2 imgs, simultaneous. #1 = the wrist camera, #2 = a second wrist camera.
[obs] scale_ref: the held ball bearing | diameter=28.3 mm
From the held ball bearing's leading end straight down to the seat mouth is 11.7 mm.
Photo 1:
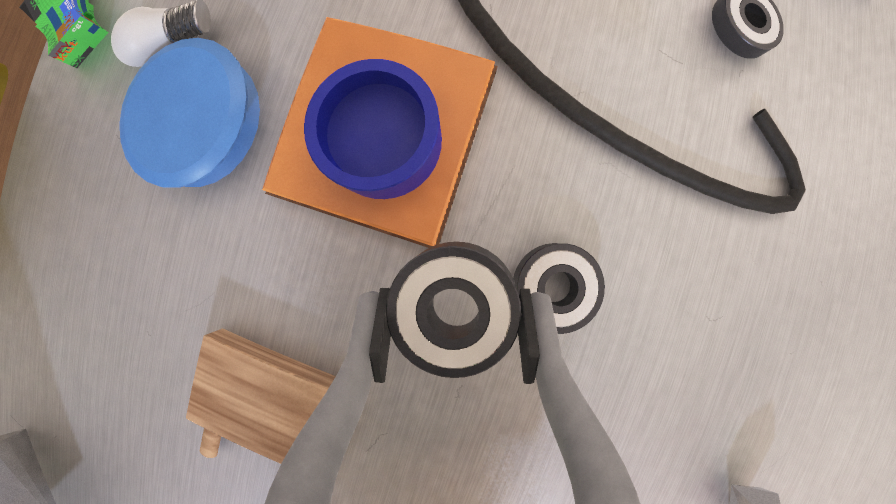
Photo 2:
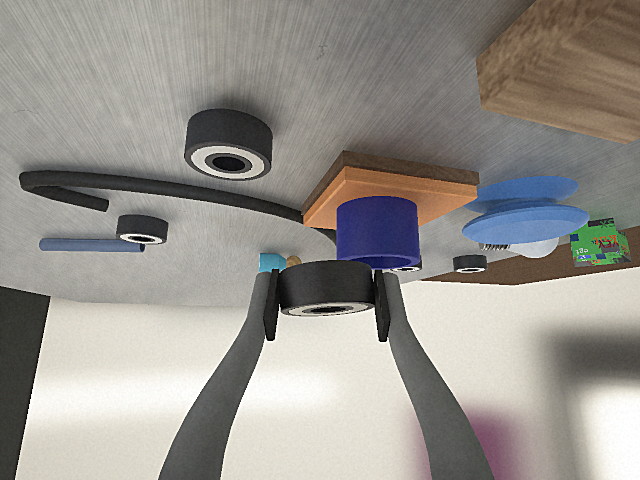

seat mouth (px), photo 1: [369, 122]
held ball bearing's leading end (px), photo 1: [456, 303]
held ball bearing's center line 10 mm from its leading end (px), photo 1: [453, 312]
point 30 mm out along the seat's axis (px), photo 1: [344, 87]
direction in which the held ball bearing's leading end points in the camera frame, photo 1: [0.09, -0.09, 0.99]
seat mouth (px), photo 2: [377, 263]
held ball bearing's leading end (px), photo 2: [325, 272]
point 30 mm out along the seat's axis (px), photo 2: [380, 333]
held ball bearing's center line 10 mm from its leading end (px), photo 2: [327, 305]
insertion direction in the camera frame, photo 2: [0.01, -0.97, 0.25]
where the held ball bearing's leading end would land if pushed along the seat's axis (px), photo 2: [325, 236]
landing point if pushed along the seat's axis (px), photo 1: [456, 297]
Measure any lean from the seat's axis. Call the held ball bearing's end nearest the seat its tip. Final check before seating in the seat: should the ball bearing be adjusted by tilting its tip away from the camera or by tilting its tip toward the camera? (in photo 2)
It should be adjusted by tilting its tip 4° toward the camera.
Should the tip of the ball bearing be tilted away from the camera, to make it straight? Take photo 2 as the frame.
No
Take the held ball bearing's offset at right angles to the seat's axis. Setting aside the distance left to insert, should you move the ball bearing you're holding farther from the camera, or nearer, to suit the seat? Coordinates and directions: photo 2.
Farther
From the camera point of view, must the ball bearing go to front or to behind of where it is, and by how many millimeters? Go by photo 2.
To behind, 47 mm
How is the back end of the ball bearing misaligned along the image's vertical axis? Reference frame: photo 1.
Tilted down
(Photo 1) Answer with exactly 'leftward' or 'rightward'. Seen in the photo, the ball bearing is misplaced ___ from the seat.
rightward
